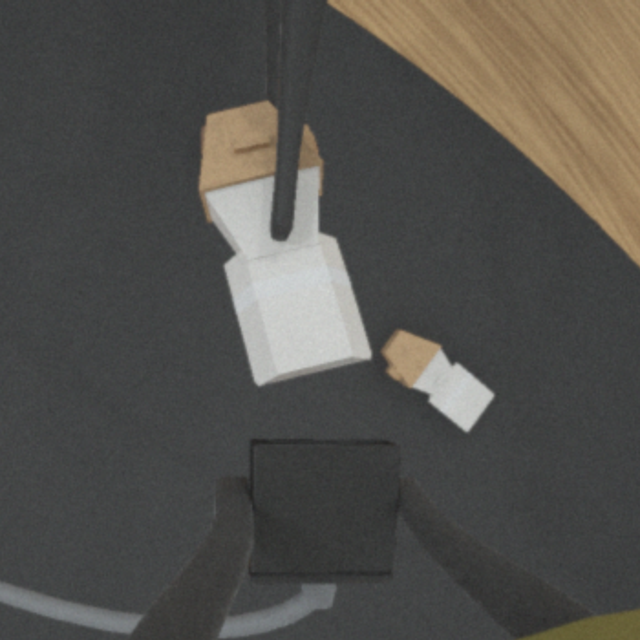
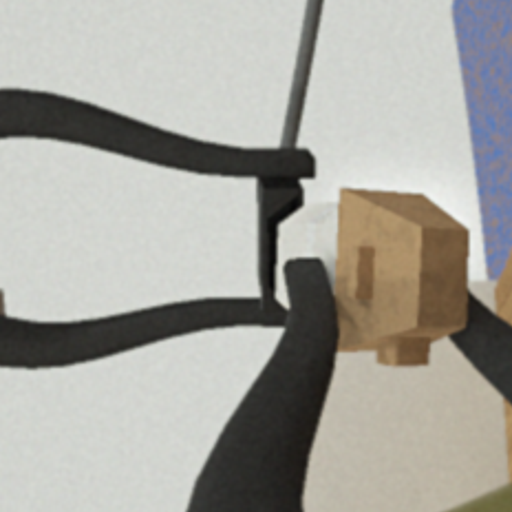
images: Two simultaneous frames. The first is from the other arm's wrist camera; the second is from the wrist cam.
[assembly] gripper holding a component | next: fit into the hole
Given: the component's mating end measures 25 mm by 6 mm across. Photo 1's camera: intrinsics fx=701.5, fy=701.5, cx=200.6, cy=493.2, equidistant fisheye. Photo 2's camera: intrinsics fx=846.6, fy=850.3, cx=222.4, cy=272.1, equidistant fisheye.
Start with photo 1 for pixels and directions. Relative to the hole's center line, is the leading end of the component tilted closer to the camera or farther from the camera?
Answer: closer
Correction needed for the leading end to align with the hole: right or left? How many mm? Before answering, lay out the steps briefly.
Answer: Leading end at (315, 368), hole at (324, 441)
Gap along the axis ≈ 14.9 mm
Pushed straight in, it lands at (313, 441)
Its miss has a component of 10.5 px left
Scale that way ≈ 4.87 px/mm
Offset = 10.5 / 4.87 = 2.2 mm
So: right, 2.2 mm
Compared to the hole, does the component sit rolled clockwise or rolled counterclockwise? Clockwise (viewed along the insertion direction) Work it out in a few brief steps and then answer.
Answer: Across its leading end, its midline runs from (261, 382) to (368, 356)
Matched to the hole, that would run from (261, 380) to (367, 357)
So it's rolled about 6° clockwise
So: clockwise
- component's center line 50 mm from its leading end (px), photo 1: (253, 162)
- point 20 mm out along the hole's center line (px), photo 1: (326, 343)
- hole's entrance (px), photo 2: (283, 253)
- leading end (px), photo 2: (290, 262)
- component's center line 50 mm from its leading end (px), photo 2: (401, 273)
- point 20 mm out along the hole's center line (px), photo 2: (290, 279)
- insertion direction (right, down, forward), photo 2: [0.00, -0.29, 0.96]
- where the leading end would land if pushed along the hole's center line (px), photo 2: (285, 244)
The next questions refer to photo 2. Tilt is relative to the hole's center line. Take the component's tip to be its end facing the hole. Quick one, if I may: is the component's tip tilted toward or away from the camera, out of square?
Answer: Away
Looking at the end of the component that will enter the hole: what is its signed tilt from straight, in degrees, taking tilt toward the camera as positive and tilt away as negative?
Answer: -9°
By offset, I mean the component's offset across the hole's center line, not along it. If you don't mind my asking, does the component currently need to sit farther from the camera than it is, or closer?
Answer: farther
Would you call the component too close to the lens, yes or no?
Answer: Yes
